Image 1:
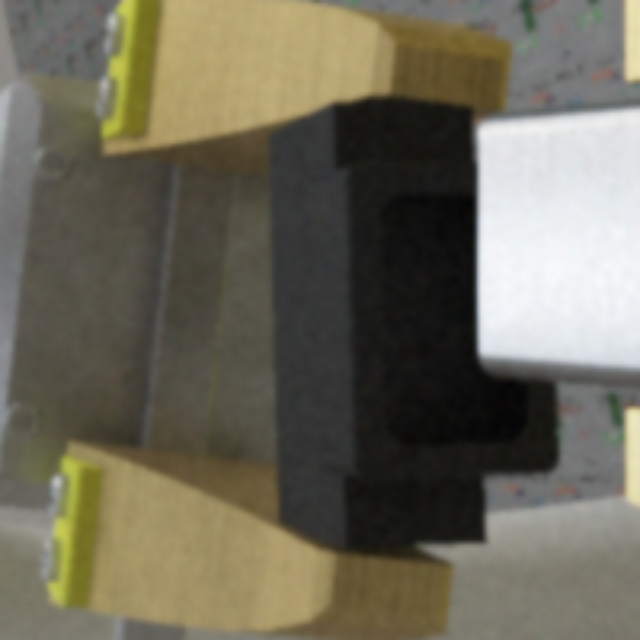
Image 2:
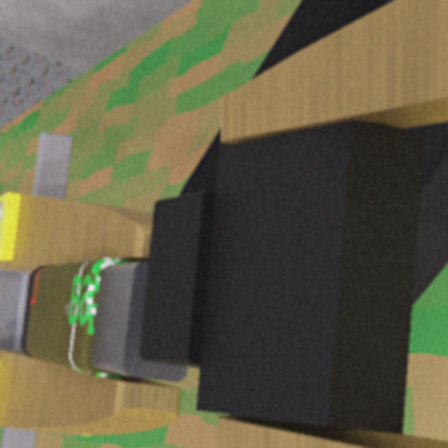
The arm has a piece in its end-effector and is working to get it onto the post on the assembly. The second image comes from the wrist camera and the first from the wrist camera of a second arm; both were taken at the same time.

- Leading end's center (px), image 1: [454, 318]
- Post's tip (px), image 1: [542, 244]
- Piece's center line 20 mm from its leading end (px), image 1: [381, 324]
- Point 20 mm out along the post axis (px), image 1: [388, 244]
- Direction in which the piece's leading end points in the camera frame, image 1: [0.15, -0.06, -0.99]
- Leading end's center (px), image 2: [190, 286]
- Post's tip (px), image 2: [160, 321]
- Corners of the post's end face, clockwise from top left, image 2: [135, 260], [199, 268], [185, 383], [121, 375]
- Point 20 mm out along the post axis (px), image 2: [206, 325]
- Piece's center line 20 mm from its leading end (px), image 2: [284, 281]
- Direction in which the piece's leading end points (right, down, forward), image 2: [-0.43, 0.03, 0.90]
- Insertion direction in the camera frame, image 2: [-0.15, 0.01, 0.99]
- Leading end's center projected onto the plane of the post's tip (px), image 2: [165, 287]
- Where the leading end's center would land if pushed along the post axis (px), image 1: [544, 323]
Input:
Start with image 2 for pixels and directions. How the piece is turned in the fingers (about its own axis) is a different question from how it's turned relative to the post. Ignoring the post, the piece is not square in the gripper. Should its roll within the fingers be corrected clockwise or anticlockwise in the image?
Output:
Anticlockwise
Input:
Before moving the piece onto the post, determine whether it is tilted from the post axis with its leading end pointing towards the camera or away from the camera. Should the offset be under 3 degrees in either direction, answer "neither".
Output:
Towards
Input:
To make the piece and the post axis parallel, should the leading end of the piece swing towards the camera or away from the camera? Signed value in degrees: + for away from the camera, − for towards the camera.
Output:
17
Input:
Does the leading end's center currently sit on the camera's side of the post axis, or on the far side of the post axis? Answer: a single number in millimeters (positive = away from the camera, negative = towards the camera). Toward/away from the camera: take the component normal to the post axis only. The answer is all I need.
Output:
0.8
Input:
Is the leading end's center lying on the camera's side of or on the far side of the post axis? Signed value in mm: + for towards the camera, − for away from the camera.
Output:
-0.8
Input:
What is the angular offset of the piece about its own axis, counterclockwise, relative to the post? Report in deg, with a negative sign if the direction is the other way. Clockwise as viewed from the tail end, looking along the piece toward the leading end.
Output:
0
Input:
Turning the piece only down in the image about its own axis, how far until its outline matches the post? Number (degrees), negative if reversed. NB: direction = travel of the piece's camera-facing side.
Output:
0
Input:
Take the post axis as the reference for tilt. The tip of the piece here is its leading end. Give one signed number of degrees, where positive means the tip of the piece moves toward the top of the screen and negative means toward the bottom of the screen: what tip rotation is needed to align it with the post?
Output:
2
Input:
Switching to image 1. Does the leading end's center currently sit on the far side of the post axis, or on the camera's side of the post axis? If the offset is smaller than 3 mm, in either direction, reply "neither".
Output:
neither
